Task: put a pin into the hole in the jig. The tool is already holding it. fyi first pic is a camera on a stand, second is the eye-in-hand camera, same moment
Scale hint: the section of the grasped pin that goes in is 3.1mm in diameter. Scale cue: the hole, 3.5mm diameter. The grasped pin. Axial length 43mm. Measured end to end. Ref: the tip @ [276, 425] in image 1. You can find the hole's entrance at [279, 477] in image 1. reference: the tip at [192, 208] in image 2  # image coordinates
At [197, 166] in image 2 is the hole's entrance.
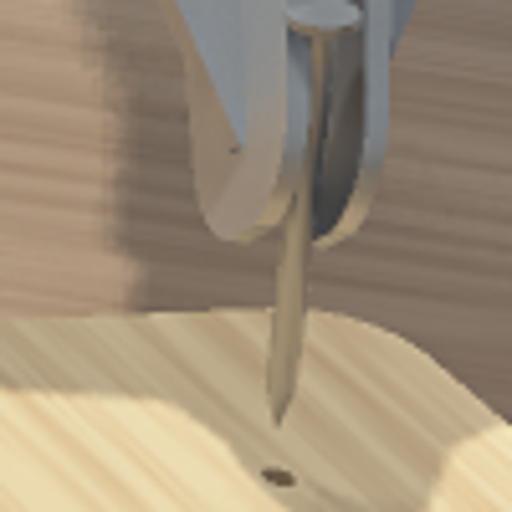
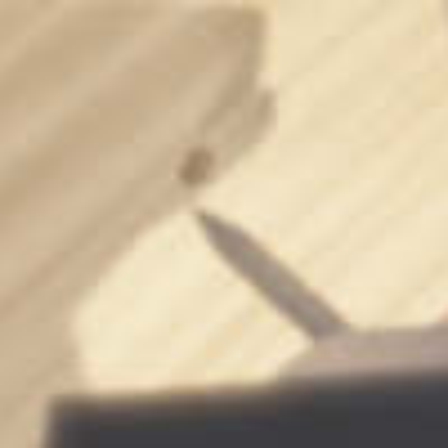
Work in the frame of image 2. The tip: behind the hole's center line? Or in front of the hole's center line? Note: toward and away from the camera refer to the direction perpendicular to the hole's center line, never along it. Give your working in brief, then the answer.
Image 2: tip at [192, 208], hole at [197, 166]
Image 1: tip at [276, 425], hole at [279, 477]
Let g be the gap along the axis, d the offset away from image 2's camera, and s the offset downward in image 2
s ≈ 2.9 mm
In image 2 it looks 1.5 mm out along the axis: 0.73 g + 0.68 d - 0.01 s = 1.5
In image 1 it looks 4.7 mm out along the axis: 0.9 g - 0.38 d + 0.22 s = 4.7
Solving: g = 3.8 mm, d = -1.8 mm
Answer: in front
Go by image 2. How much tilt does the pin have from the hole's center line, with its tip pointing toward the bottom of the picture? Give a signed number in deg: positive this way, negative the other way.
-5
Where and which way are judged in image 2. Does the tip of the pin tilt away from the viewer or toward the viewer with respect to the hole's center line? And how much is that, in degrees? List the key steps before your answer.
Tip at [192, 208]
10 mm back along its center line: [275, 282]
If it were straight, that would be at [273, 266]
The difference has a component of 11.9 px away from the viewer
At about 8.37 px/mm, that's 11.9 / 8.37 = 1.4 mm
Its rear end leans asin(1.4 / 10) = 8° that way, so its tip points toward the viewer
Answer: toward, 8 deg
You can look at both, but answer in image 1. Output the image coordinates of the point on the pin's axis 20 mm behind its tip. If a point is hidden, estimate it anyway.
[297, 241]
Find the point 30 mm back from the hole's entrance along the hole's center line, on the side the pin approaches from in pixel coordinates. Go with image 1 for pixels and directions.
[362, 197]
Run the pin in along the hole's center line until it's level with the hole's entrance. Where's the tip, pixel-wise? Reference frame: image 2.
[163, 187]
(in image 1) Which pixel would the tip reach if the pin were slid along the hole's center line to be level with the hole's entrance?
[266, 459]
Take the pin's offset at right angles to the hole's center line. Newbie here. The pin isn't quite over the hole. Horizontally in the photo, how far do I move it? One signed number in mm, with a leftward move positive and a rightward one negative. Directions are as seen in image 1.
-1.6 mm
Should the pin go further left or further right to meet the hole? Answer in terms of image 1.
right
